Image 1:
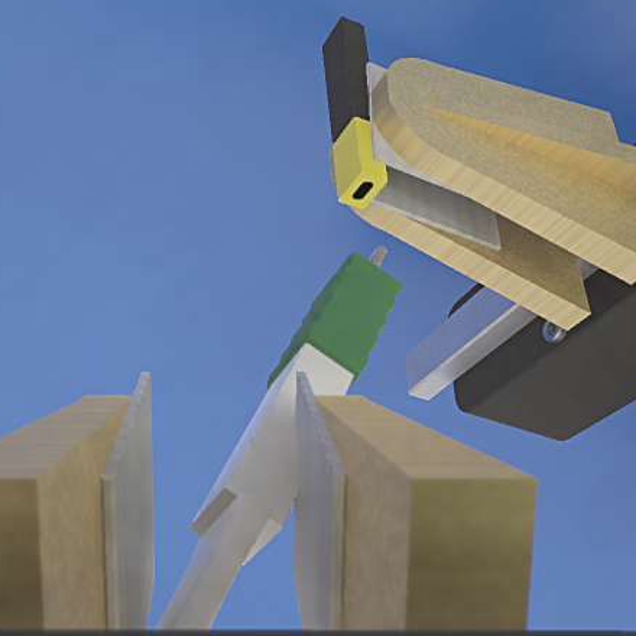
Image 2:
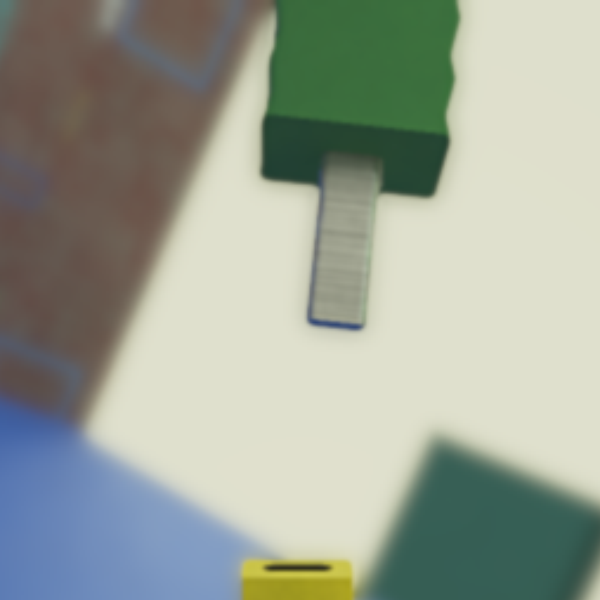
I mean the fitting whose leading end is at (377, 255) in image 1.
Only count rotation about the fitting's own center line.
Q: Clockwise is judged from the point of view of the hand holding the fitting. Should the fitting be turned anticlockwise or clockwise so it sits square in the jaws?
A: Anticlockwise
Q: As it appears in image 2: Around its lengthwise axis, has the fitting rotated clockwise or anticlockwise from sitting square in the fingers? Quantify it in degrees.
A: Anticlockwise, 27 degrees
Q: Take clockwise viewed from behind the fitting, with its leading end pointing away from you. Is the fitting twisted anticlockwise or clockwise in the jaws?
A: Clockwise
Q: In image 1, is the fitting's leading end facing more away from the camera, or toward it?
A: Away
